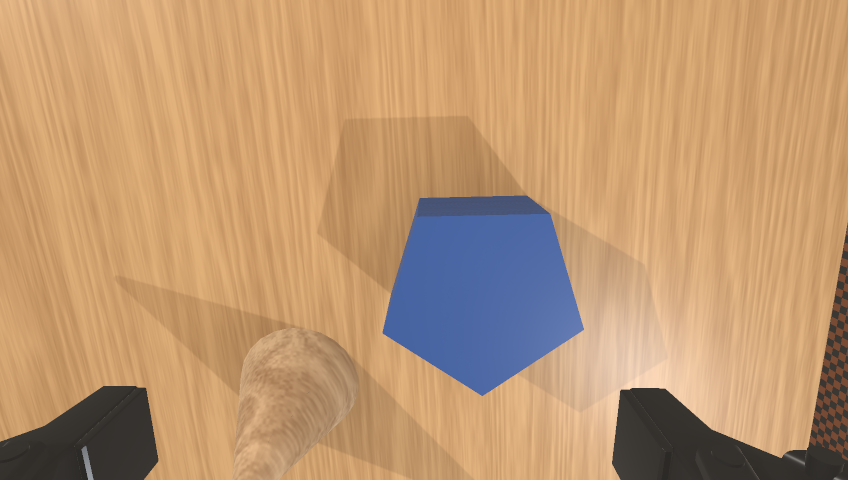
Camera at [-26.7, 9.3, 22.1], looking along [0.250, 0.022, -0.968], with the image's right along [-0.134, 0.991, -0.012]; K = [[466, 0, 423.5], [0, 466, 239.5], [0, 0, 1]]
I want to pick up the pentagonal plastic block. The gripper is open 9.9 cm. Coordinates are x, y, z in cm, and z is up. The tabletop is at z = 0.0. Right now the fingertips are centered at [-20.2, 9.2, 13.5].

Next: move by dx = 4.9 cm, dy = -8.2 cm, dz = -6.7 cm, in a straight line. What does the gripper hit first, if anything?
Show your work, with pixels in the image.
Path of the gripper's tip: [383, 425] to [170, 396]
Height above the table: 13.5 cm to 6.8 cm
Nothing is in the way.
Answer: Nothing

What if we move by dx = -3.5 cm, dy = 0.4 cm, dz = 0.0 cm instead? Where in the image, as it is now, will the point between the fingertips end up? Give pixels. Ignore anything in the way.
[423, 276]

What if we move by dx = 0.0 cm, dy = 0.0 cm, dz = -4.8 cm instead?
[397, 328]
